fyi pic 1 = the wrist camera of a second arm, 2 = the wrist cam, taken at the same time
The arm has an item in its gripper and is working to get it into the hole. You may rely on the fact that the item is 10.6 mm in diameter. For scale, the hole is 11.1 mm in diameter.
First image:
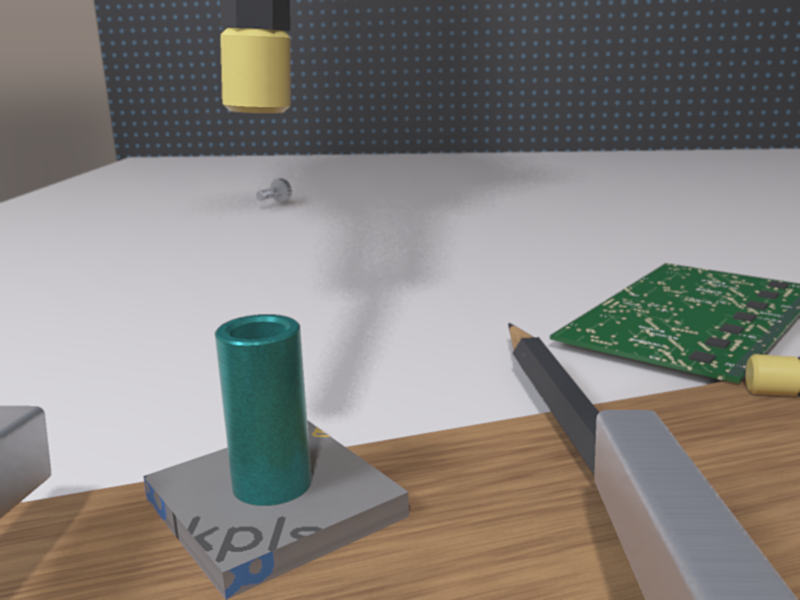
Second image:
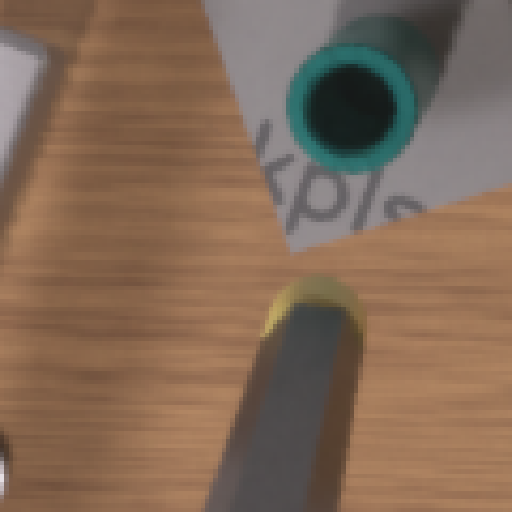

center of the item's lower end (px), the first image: (257, 110)
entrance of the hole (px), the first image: (257, 327)
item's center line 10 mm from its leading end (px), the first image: (255, 45)
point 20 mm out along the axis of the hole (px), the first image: (248, 228)
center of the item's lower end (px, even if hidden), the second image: (319, 321)
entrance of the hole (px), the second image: (351, 109)
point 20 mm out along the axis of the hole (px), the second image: (332, 133)
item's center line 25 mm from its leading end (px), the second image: (304, 379)
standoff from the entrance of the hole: 42.9 mm
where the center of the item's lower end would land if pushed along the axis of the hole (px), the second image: (361, 243)
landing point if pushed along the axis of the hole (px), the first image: (277, 358)
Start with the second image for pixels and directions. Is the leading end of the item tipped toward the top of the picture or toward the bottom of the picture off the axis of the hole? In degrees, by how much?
0°
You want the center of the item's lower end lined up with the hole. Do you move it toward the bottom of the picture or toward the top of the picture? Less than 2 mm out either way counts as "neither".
up
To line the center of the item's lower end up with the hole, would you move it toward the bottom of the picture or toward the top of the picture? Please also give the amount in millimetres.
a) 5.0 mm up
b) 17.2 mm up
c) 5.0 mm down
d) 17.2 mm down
b
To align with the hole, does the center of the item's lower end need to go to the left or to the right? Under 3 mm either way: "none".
none
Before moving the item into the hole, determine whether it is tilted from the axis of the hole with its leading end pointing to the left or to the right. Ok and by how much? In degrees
4° left
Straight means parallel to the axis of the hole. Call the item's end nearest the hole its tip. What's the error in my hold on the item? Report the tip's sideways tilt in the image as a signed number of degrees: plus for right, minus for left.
-4°
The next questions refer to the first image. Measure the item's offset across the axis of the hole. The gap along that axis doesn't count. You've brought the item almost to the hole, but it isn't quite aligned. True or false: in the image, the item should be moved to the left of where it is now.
True
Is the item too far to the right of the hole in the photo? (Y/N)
Y
